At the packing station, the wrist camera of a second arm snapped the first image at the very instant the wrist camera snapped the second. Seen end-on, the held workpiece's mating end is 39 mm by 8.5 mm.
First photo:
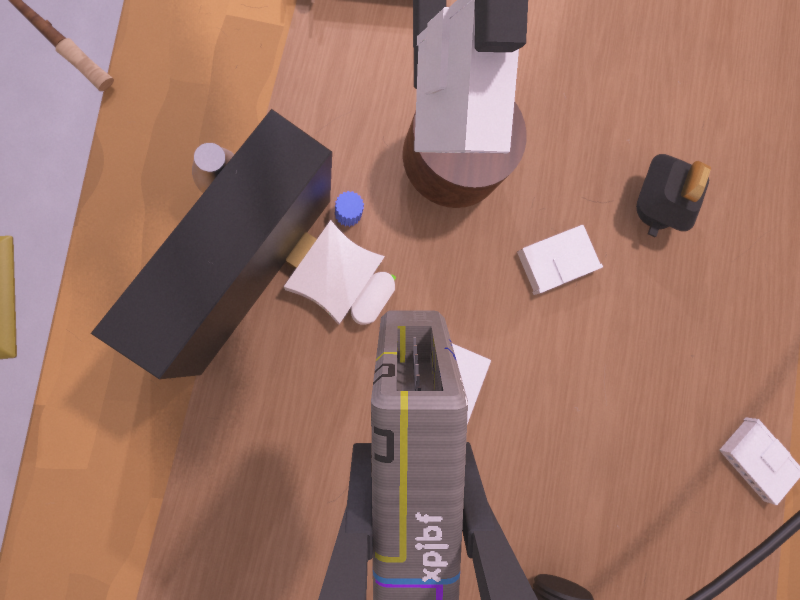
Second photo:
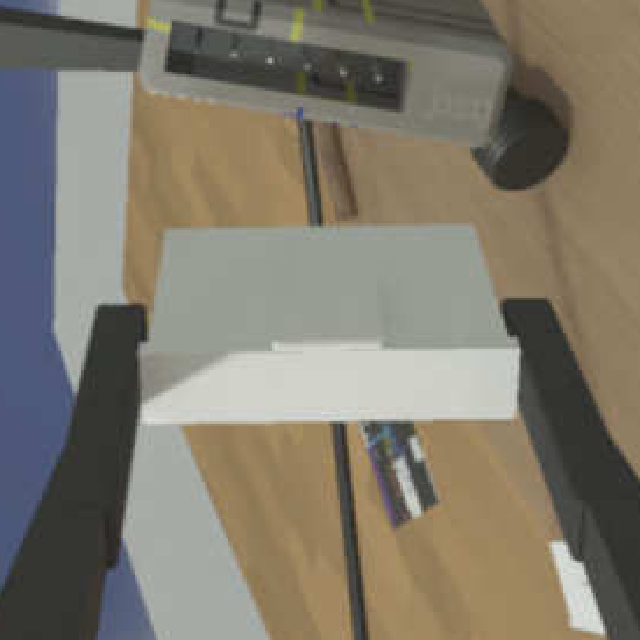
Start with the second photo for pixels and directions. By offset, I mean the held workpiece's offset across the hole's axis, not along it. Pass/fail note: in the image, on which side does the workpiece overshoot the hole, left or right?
Right
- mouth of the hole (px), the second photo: (288, 67)
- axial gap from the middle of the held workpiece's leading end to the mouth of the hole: 44.5 mm
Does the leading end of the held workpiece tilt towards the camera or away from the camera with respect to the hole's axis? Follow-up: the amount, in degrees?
towards, 1°
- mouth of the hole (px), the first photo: (416, 353)
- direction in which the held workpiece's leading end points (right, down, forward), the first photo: [-0.03, 0.96, 0.27]
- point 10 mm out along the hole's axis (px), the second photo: (290, 91)
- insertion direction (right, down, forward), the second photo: [-0.01, -0.32, 0.95]
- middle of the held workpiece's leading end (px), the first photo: (454, 152)
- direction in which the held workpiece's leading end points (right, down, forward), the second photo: [0.00, -0.34, 0.94]
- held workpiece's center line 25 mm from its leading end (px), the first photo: (462, 23)
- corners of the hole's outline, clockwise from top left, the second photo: (172, 19), (414, 62), (402, 113), (163, 72)
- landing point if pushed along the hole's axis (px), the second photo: (306, 114)
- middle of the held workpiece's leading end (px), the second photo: (319, 254)
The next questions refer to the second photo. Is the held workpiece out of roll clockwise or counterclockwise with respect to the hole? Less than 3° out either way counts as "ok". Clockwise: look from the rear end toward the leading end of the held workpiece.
counterclockwise
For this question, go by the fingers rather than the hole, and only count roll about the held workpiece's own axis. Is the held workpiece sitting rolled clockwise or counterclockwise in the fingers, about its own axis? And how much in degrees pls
counterclockwise, 1°
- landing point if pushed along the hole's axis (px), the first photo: (447, 346)
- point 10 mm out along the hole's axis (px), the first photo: (417, 311)
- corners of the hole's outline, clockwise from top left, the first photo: (397, 325), (431, 326), (443, 391), (396, 390)
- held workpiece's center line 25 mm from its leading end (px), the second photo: (328, 379)
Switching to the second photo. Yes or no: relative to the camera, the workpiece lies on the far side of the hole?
Yes
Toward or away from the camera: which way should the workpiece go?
Toward the camera
